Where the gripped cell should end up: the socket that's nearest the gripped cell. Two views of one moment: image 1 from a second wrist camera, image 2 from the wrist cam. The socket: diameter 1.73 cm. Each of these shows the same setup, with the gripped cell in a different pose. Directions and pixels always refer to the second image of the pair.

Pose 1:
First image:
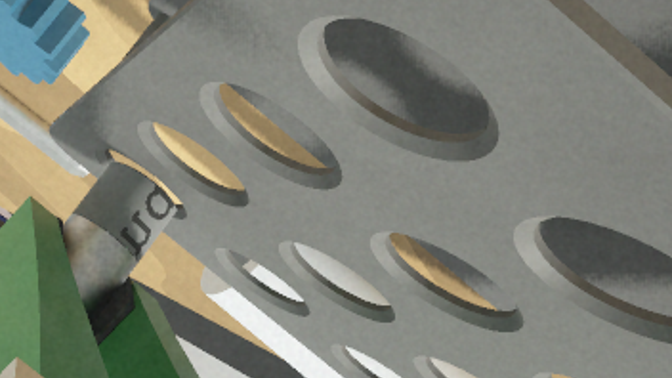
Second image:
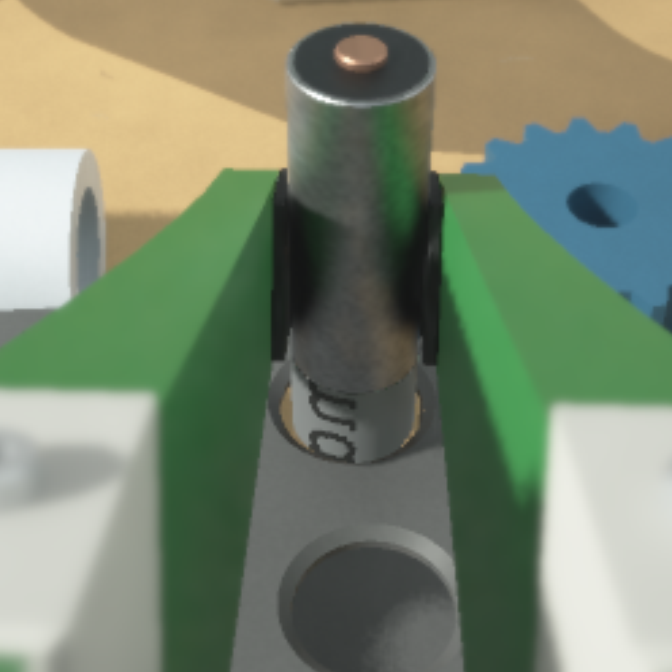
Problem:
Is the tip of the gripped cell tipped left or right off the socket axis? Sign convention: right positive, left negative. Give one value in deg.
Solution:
0
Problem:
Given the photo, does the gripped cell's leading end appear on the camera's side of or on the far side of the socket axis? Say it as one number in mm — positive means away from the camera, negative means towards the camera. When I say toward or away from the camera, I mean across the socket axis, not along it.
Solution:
-3.7
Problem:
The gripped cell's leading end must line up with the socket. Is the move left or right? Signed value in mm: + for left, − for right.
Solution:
0.2
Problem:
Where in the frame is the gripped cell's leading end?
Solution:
(353, 418)
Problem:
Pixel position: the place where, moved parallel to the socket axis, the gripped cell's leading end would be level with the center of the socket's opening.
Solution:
(353, 422)

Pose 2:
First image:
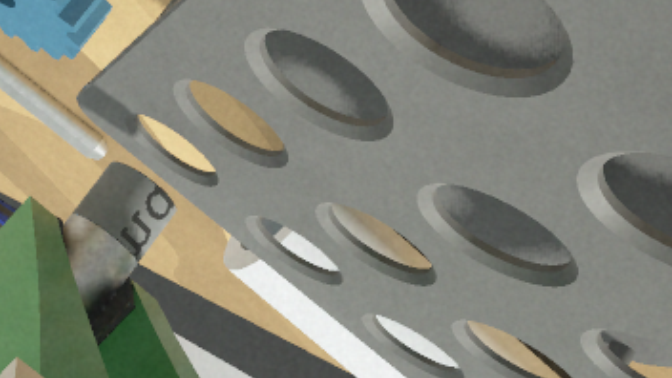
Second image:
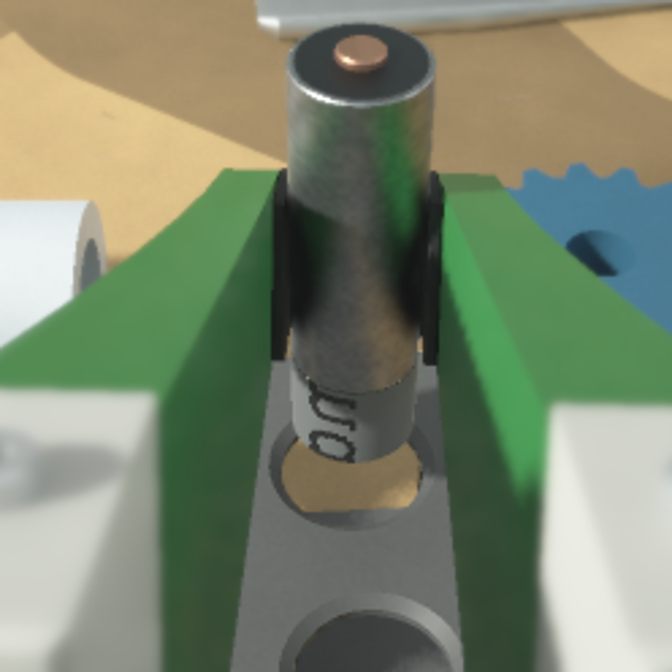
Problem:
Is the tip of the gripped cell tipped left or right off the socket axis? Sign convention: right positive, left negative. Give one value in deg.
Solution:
0
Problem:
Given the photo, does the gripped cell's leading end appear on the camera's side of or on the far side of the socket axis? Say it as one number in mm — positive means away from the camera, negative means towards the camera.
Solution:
0.0
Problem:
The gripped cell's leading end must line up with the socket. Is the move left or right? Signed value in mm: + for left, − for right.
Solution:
0.0
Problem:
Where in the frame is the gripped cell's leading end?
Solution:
(353, 418)
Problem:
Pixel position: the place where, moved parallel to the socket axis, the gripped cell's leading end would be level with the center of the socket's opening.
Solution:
(352, 463)
